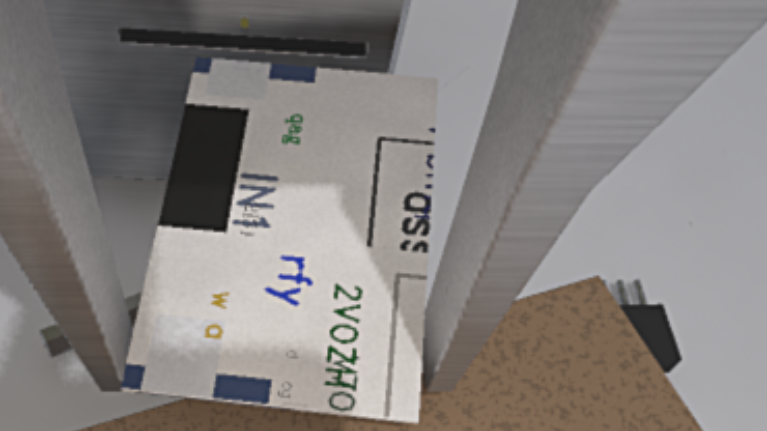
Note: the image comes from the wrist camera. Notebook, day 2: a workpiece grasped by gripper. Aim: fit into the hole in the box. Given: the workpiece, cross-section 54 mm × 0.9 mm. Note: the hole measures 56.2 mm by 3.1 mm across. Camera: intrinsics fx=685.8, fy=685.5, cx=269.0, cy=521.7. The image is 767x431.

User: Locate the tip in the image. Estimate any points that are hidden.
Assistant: (316, 68)
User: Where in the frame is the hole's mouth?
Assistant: (244, 43)
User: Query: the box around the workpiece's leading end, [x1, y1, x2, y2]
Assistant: [202, 56, 432, 81]
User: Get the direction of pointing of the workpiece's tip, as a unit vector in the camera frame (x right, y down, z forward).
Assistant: [0.12, -0.93, 0.34]
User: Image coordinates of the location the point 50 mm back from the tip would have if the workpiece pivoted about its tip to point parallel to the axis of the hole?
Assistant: (322, 245)
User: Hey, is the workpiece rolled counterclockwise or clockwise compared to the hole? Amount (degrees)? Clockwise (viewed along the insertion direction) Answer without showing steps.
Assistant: counterclockwise, 3 deg
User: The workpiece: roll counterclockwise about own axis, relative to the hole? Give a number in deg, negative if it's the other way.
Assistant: 3
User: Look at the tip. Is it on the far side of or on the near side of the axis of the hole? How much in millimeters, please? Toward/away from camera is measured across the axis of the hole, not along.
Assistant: far side, 0.7 mm
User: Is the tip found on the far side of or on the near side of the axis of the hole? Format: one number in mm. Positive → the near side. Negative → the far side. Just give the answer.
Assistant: -0.7
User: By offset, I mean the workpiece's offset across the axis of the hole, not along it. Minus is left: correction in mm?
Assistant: -16.2 mm
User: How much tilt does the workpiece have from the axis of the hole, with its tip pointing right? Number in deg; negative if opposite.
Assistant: 7
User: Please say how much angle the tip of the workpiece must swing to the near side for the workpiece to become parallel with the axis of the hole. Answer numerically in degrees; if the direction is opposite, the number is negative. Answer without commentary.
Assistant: -1
